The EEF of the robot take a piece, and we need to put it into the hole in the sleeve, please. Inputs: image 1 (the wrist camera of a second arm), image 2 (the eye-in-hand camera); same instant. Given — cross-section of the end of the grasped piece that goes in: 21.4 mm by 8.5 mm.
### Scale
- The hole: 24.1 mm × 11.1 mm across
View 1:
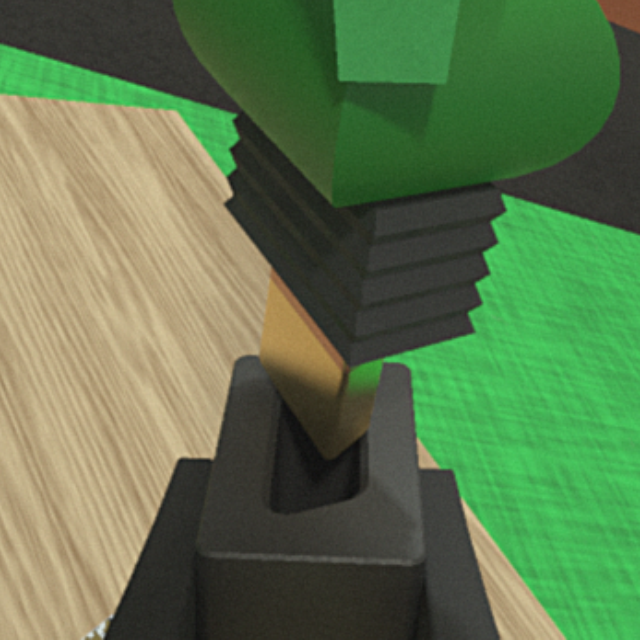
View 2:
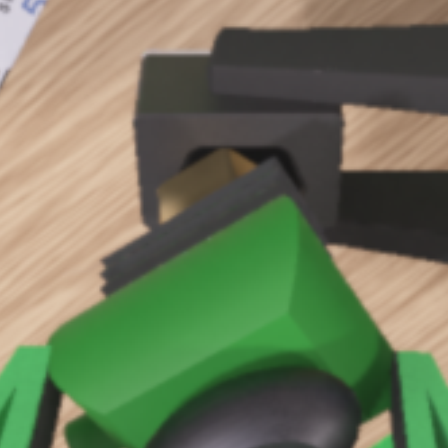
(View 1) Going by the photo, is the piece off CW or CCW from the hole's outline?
It's off 30.8° CCW.
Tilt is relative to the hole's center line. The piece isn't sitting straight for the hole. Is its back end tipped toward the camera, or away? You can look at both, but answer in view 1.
Toward
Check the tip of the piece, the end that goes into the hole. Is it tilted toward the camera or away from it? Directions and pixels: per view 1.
Away from it
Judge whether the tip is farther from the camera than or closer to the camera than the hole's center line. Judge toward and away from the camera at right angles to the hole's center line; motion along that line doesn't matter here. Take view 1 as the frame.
Farther
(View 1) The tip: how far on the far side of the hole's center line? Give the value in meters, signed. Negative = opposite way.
0.0071
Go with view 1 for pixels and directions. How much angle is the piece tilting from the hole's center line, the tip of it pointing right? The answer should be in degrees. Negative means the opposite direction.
-5.1
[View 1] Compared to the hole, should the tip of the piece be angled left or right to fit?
Right.
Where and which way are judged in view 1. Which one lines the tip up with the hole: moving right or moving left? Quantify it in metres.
Right, 0.0005 m
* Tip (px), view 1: (316, 400)
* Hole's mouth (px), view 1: (318, 443)
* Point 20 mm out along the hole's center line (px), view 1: (326, 310)
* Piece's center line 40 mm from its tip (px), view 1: (361, 145)
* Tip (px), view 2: (202, 181)
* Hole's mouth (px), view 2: (240, 174)
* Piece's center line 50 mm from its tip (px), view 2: (228, 342)
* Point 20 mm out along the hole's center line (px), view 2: (241, 238)
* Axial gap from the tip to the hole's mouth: 0.0014 m
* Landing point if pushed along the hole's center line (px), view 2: (202, 177)
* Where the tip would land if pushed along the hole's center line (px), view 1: (316, 409)
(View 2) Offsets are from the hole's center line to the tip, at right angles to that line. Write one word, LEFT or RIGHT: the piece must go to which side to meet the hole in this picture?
RIGHT
